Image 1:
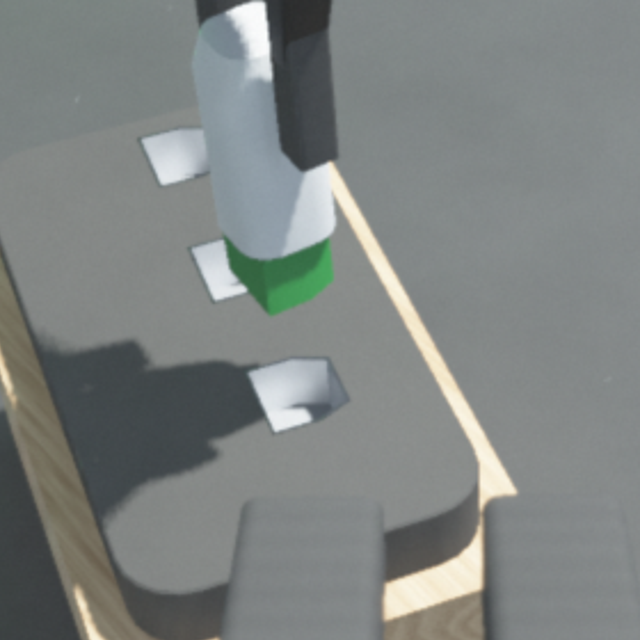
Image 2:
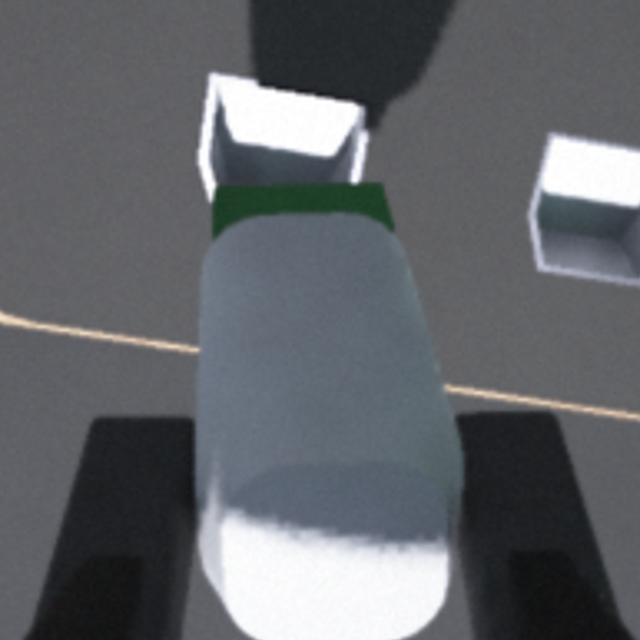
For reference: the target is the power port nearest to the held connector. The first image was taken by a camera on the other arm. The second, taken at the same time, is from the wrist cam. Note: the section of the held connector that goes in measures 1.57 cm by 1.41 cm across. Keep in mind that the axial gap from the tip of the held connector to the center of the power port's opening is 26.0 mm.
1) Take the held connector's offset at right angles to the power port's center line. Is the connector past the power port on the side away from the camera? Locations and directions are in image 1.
Yes
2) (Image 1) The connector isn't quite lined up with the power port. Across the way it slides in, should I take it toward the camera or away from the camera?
toward
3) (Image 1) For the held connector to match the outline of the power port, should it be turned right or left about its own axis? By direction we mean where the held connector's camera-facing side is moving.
Left
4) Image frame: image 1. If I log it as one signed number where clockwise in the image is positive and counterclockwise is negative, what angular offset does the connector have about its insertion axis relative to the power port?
-10°
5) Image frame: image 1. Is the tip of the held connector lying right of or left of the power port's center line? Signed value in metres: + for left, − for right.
0.0002
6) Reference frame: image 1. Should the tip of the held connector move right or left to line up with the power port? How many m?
0.0002 m right
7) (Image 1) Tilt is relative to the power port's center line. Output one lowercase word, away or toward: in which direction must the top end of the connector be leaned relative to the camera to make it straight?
toward
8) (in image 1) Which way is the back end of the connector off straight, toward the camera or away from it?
Away from the camera, by 3°.
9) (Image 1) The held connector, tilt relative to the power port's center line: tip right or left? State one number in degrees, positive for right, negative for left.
1
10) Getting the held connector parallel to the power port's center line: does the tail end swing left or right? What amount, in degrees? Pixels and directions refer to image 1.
1° right
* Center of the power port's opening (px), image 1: (299, 390)
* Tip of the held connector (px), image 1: (284, 279)
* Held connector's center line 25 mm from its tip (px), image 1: (268, 163)
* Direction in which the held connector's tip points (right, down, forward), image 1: [0.04, 0.68, 0.73]
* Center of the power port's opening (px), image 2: (281, 159)
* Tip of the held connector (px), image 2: (298, 253)
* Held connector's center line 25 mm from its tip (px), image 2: (313, 375)
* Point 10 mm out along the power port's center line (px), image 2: (279, 189)
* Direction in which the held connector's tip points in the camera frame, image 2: [-0.07, -0.49, 0.87]
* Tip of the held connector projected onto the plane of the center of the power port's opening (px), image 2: (301, 165)
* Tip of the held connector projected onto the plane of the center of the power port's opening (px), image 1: (296, 381)
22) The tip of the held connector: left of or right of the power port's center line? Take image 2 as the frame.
Right
